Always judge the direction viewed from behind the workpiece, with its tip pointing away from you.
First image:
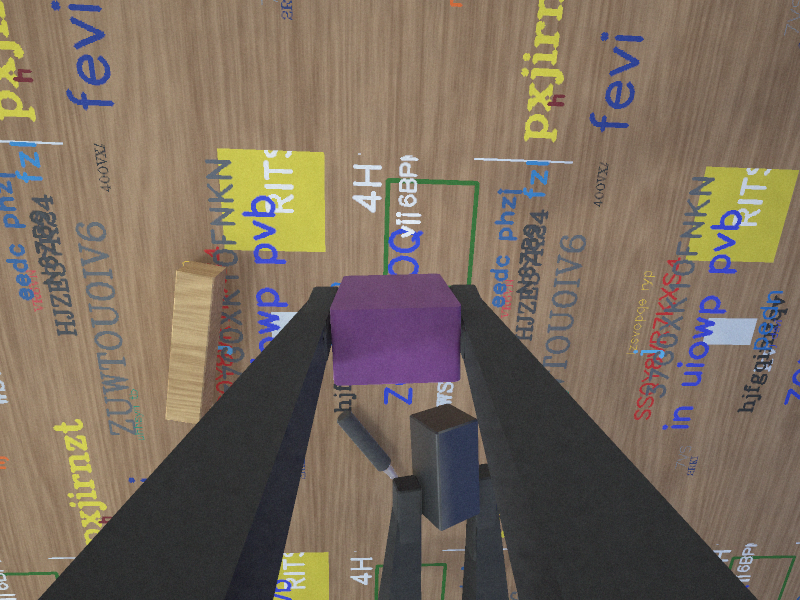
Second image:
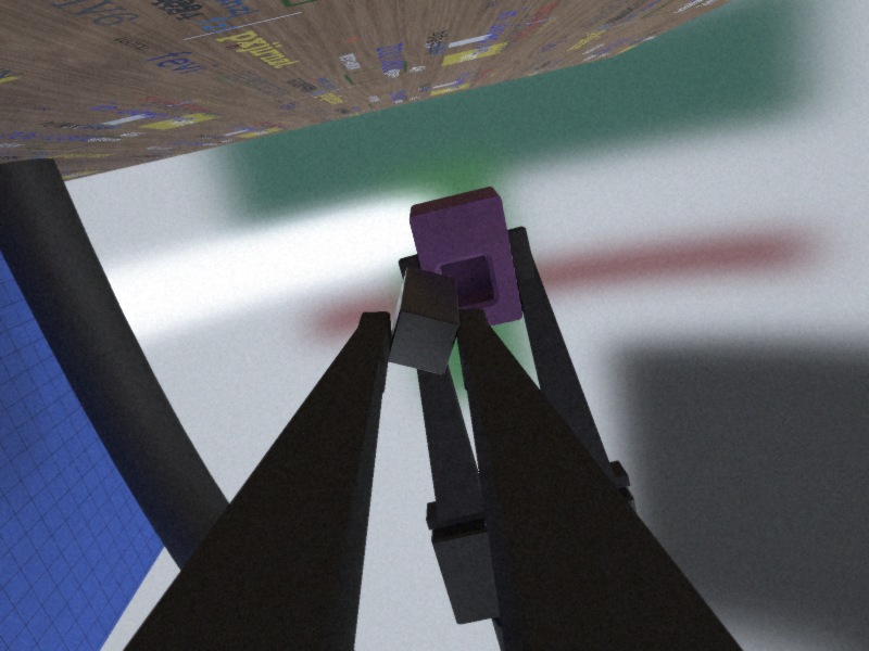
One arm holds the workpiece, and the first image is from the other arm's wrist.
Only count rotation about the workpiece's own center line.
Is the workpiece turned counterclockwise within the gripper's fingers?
No
